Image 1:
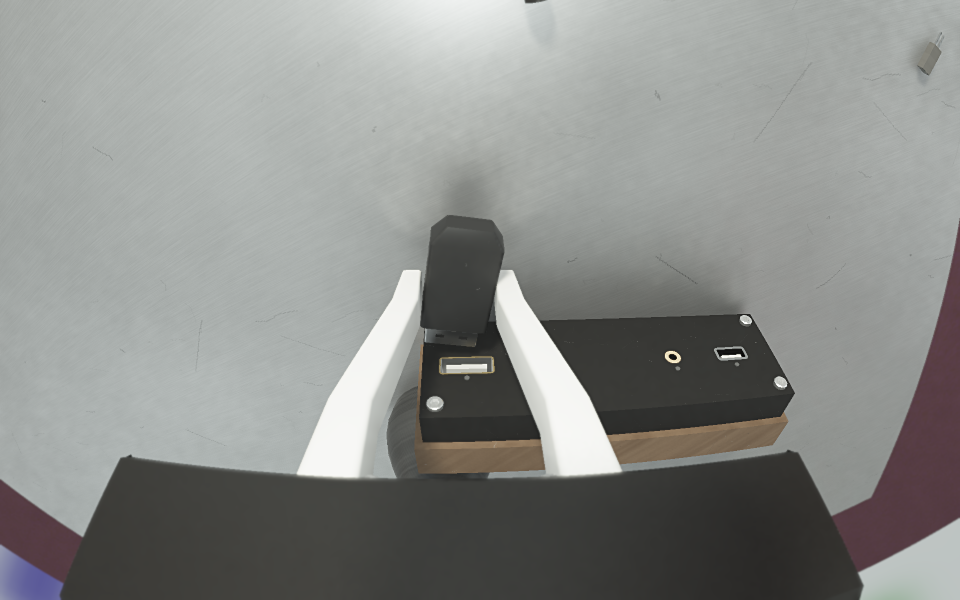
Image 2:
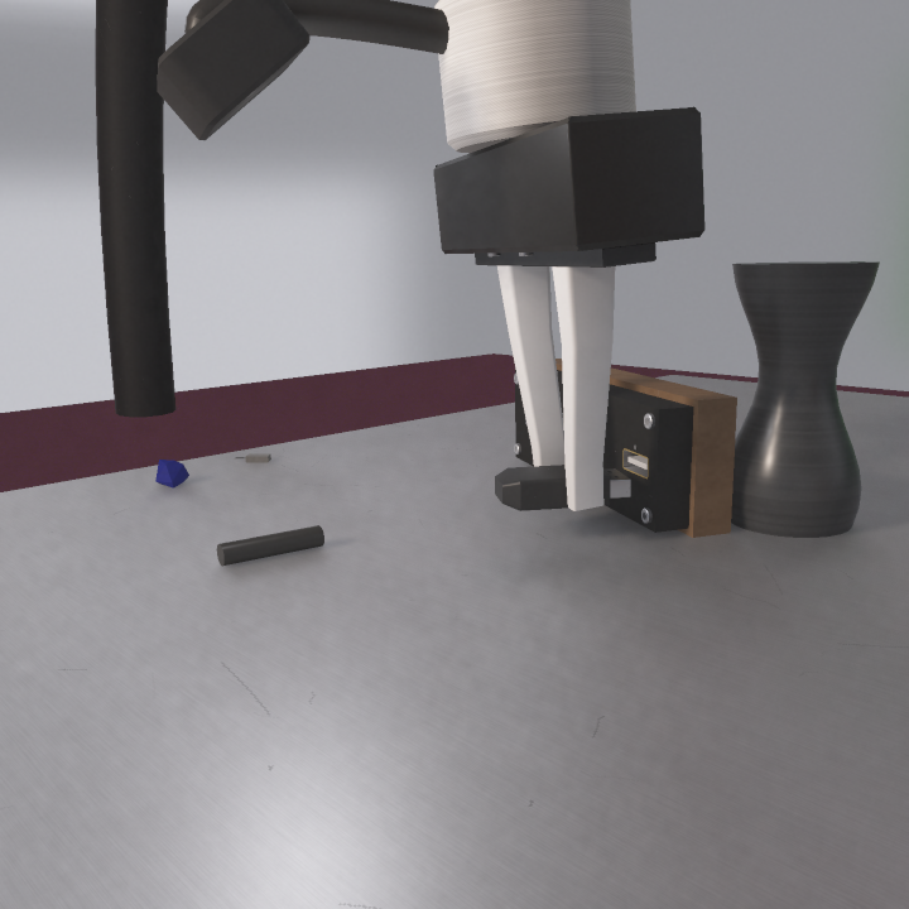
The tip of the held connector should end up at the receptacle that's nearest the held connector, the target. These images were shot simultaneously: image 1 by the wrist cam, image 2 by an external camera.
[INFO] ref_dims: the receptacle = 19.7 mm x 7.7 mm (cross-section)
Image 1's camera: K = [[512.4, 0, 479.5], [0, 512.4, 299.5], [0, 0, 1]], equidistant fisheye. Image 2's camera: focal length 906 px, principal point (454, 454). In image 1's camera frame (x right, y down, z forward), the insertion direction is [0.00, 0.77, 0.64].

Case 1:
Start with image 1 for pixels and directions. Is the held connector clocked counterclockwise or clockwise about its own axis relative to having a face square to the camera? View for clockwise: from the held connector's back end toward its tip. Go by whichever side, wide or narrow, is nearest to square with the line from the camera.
Counterclockwise
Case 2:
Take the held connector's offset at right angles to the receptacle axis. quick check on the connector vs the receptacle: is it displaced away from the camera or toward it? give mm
away from the camera, 6.0 mm
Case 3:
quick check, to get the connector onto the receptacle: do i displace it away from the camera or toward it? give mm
toward the camera, 6.0 mm
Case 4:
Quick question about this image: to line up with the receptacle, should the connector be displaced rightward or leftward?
It should be displaced rightward.
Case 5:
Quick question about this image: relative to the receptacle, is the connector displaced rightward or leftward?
It's displaced leftward.
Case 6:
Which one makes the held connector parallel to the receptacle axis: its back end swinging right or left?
Left
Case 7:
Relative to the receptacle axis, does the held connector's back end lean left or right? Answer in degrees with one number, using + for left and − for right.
-9.2
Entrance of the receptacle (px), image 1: (466, 365)
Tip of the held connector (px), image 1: (450, 338)
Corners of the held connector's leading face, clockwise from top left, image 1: (424, 329), (475, 334), (475, 347), (424, 342)
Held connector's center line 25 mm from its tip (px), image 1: (459, 286)
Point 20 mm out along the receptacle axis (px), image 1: (465, 326)
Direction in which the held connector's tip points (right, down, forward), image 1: [-0.16, 0.77, 0.62]
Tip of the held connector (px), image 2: (623, 482)
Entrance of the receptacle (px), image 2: (635, 463)
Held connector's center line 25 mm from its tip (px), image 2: (562, 486)
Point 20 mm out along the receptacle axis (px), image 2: (590, 467)
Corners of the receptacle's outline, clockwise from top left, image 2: (624, 449), (648, 459), (647, 477), (623, 467)
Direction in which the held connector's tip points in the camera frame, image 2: [0.99, -0.05, 0.14]
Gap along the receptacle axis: 0.87 cm
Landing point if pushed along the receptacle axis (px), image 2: (642, 480)
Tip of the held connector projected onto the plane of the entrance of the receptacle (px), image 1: (450, 354)
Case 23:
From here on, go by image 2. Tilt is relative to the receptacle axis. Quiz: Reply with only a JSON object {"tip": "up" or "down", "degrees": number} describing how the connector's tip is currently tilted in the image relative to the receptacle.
{"tip": "down", "degrees": 2.3}
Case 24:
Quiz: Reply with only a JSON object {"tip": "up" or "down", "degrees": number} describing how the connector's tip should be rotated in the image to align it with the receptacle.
{"tip": "up", "degrees": 2.3}
